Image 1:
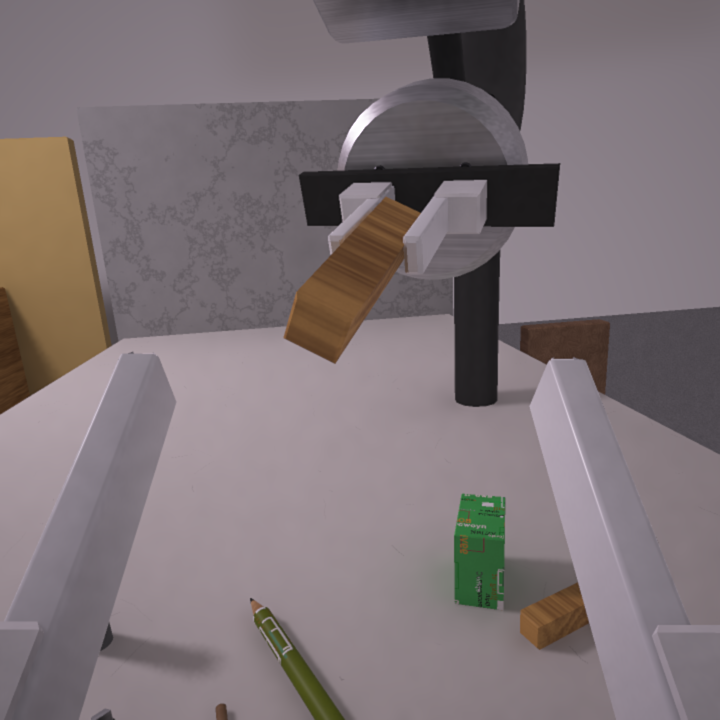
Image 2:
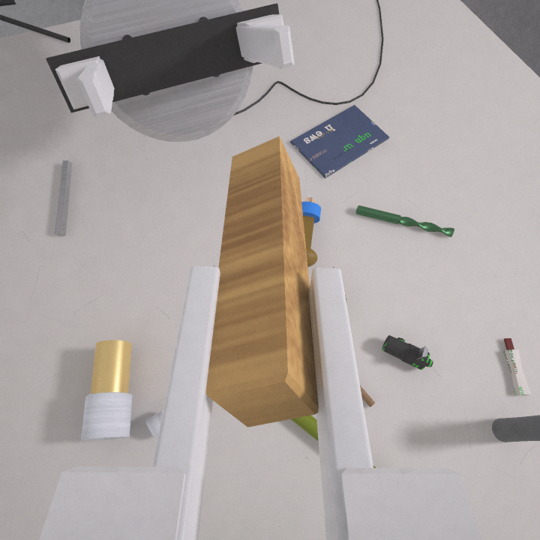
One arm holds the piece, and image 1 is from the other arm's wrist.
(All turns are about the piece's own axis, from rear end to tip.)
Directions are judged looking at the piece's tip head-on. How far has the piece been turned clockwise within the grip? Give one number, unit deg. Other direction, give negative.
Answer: +26

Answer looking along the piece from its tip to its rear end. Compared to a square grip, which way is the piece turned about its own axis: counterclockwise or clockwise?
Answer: Clockwise

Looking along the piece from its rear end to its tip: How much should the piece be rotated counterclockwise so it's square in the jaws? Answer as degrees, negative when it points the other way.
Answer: -26
